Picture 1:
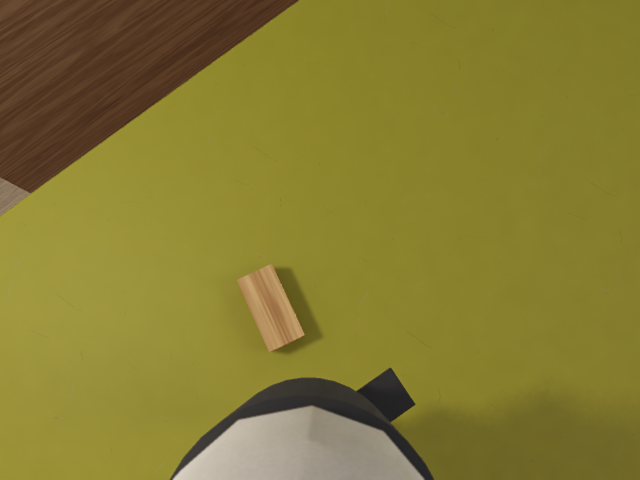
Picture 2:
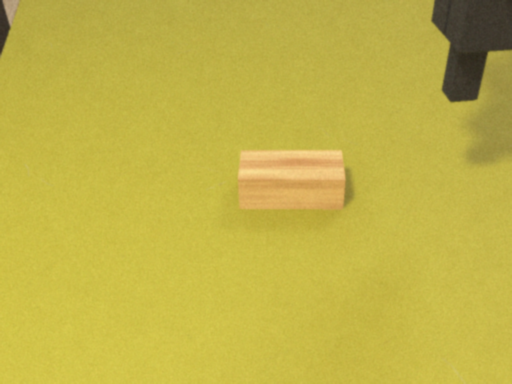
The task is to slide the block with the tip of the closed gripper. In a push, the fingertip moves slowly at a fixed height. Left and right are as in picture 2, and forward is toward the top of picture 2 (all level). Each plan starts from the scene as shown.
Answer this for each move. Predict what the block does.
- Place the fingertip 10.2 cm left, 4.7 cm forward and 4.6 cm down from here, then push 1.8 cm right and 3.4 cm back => It slides, and turns counterclockwise by about 15° (seen from above).
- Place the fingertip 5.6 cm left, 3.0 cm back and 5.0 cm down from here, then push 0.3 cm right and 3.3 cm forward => It slides, and turns counterclockwise by about 25° (seen from above).
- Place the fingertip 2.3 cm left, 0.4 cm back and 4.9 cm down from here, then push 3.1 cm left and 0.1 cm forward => It slides, and turns clockwise by about 5° (seen from above).
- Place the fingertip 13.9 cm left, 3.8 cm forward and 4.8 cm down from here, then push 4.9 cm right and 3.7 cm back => It slides, and turns counterclockwise by about 15° (seen from above).
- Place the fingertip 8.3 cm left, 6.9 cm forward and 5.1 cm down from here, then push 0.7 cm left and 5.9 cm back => It slides, and turns counterclockwise by about 30° (seen from above).
